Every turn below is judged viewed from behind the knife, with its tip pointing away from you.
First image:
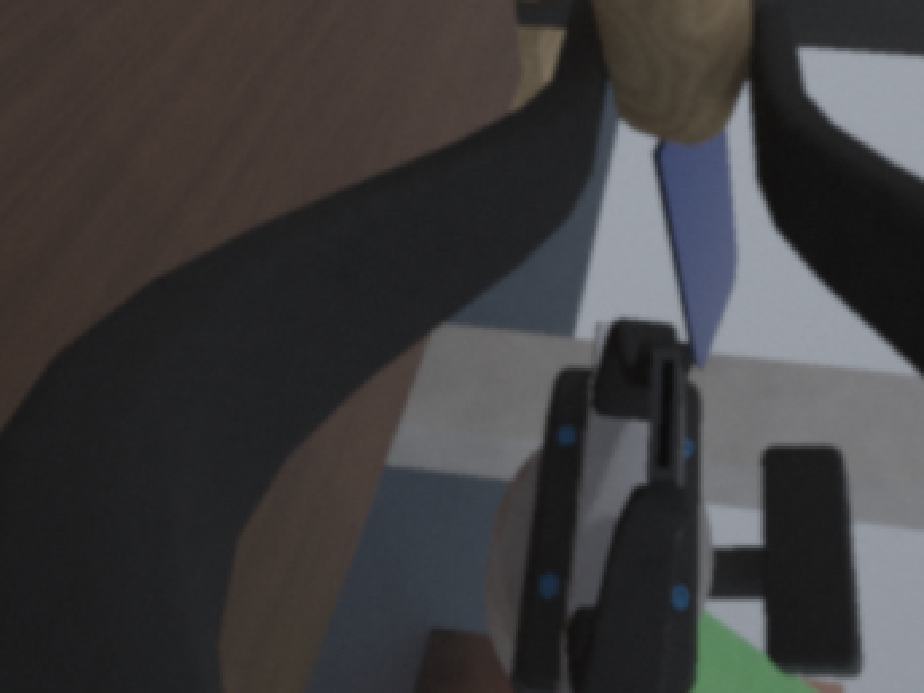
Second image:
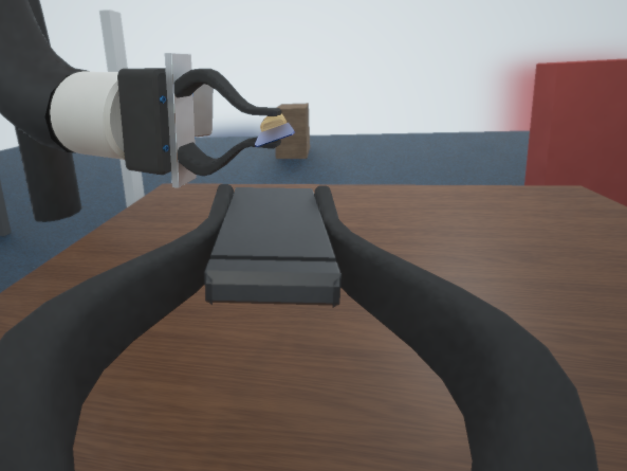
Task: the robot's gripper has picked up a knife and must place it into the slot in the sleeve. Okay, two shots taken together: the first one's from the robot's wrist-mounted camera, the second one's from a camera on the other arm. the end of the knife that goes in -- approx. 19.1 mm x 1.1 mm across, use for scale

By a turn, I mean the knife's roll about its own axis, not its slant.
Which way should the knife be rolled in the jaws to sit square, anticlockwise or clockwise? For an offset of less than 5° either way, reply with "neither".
Anticlockwise
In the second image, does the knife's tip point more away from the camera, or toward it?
Toward
